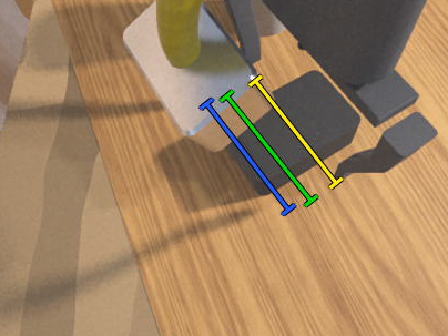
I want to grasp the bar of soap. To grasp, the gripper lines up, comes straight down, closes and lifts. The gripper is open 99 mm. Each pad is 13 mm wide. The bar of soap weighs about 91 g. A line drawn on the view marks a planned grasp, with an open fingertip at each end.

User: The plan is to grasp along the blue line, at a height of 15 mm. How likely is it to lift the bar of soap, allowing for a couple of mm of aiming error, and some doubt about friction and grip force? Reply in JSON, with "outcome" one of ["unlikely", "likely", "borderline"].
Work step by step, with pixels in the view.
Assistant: Open fingertips: (206, 103) and (288, 209)
Way in: clear.
The fingers overlap it by 10 mm from their tips.
Width at the pads: 54 mm
Once gripped, the pads press on it head-on.
Weight: about 91 g
Center of mass: (289, 132), 37 mm horizontally from the middle of where it's gripped
The pads can hold that.
Answer: {"outcome": "likely"}
